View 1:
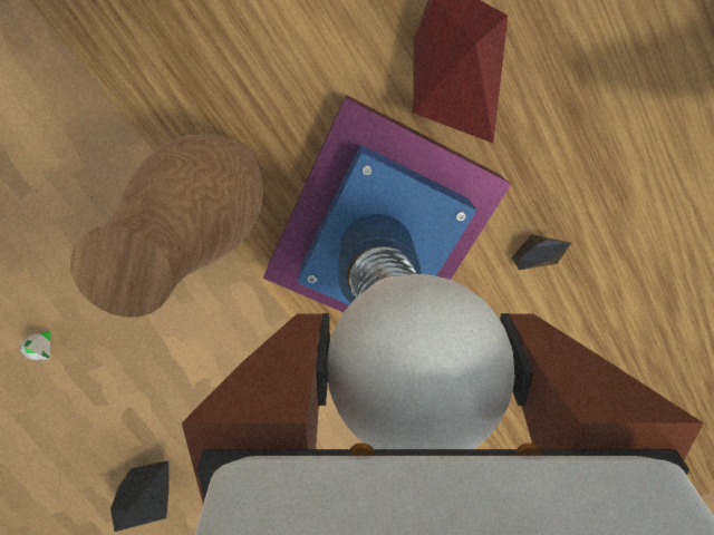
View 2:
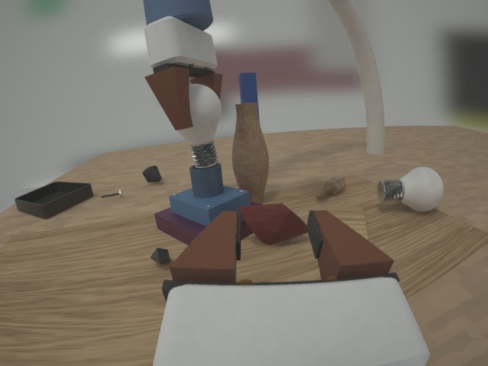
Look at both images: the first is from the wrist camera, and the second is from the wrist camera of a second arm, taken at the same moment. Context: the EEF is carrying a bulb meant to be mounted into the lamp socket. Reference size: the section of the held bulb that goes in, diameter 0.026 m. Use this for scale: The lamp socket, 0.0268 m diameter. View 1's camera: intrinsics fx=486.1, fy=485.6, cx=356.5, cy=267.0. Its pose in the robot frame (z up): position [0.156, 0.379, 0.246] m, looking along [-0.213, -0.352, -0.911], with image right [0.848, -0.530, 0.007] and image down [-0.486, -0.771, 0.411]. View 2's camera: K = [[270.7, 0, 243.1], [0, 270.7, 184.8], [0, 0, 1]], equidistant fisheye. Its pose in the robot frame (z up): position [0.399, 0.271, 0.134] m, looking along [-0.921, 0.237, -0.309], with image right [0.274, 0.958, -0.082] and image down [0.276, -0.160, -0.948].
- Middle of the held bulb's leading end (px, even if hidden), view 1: (380, 274)
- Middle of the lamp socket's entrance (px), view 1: (379, 277)
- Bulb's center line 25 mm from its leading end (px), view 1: (394, 307)
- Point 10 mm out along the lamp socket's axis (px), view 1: (381, 288)
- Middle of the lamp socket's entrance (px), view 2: (205, 165)
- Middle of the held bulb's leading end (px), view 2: (206, 164)
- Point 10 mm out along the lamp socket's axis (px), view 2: (204, 156)
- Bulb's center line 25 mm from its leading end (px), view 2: (201, 141)
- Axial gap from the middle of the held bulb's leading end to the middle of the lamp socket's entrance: 1.9 mm
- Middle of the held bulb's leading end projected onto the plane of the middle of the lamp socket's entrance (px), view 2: (206, 165)
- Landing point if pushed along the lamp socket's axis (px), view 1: (380, 272)

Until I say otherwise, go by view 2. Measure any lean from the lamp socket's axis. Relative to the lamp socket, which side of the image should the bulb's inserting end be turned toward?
Left

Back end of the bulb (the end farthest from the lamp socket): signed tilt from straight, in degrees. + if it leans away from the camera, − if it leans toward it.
-6°

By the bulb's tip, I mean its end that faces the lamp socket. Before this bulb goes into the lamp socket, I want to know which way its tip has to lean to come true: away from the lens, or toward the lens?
Toward the lens

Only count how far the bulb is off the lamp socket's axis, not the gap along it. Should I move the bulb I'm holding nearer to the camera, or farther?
I should move it farther.

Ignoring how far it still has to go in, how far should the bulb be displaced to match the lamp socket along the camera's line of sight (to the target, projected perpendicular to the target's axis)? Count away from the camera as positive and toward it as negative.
+1.1 mm

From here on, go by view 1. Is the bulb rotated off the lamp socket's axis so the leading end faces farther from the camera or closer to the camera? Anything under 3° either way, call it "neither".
Closer

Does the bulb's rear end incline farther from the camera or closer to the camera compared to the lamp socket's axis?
Farther
